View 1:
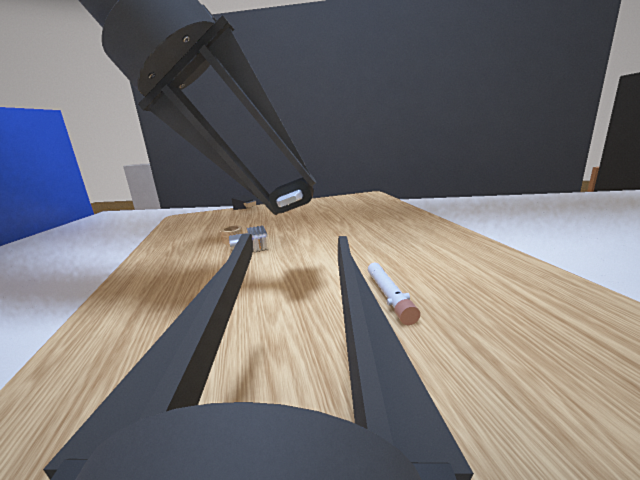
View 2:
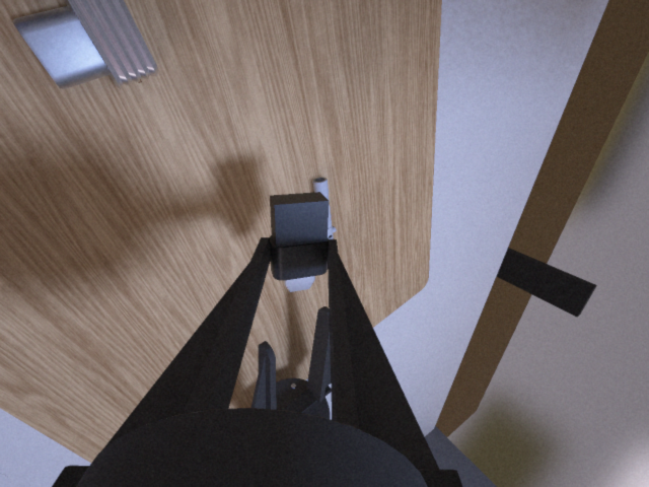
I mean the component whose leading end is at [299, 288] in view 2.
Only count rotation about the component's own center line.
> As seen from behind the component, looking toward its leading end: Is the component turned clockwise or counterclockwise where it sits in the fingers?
Counterclockwise
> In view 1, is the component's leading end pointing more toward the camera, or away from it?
Toward
